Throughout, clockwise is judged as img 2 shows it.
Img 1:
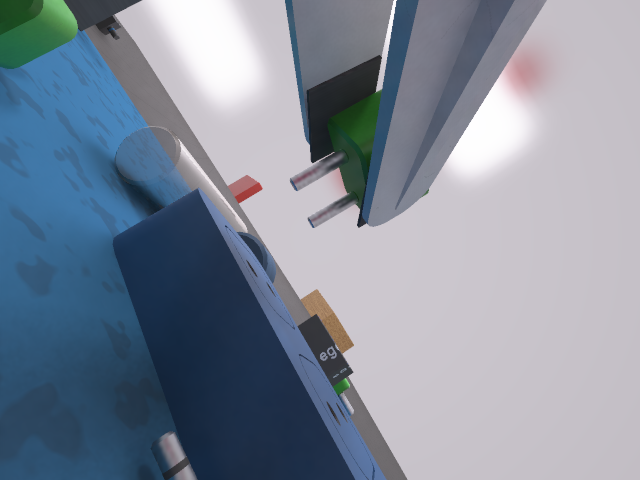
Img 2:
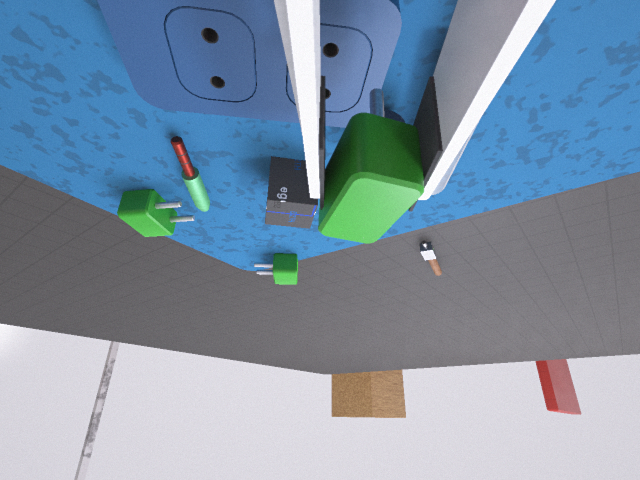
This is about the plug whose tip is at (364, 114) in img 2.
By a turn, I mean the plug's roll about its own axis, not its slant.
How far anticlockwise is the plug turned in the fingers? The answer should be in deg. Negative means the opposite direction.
-17
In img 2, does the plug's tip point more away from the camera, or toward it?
away
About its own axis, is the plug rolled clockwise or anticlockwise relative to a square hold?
clockwise
